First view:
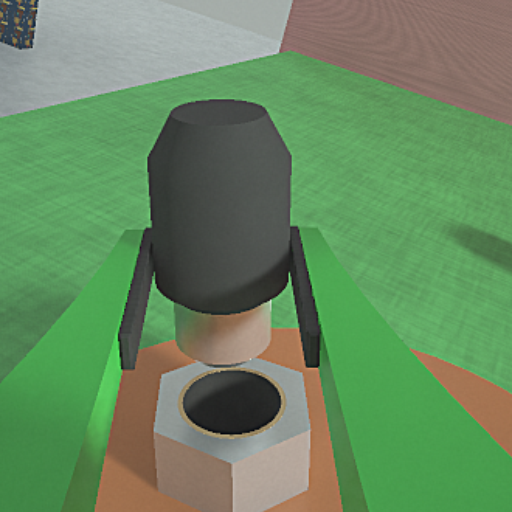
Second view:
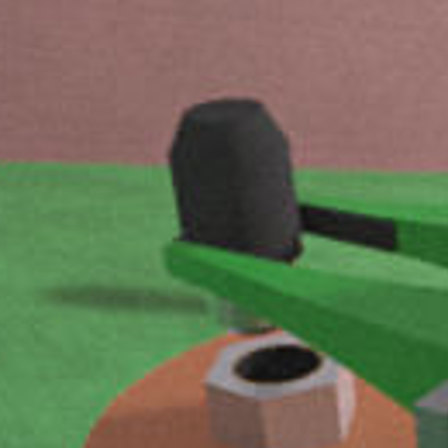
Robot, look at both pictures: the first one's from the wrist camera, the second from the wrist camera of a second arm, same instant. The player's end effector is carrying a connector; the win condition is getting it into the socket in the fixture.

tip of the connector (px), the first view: (223, 348)
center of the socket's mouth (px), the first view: (231, 400)
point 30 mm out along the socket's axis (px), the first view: (229, 243)
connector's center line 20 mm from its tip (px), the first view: (221, 242)
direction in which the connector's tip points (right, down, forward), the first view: [0.01, 0.91, 0.41]
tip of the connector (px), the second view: (255, 323)
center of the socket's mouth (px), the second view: (278, 364)
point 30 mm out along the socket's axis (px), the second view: (258, 217)
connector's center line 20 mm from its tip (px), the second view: (240, 224)
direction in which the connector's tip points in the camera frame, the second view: [0.07, 0.86, 0.50]
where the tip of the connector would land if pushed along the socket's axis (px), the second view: (260, 362)
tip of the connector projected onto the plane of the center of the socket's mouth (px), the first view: (224, 387)

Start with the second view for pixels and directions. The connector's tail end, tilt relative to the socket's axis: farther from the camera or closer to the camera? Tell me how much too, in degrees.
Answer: 1 degree farther

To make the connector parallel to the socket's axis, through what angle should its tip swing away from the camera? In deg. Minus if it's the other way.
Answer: +1

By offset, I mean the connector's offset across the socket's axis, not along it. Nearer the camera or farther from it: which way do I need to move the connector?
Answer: Nearer the camera.

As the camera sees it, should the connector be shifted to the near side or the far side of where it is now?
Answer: the near side
